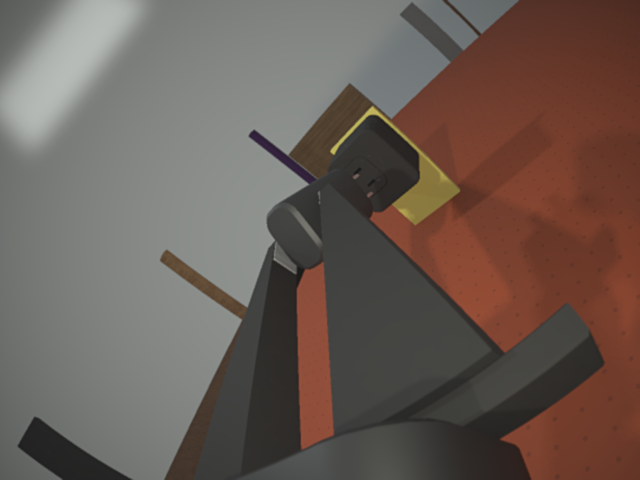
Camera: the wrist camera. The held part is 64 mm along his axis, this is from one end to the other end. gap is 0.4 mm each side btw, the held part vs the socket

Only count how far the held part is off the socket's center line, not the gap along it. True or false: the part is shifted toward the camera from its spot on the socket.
True

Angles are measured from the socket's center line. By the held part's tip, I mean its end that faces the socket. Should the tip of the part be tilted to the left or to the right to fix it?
The tip should be tilted to the left.
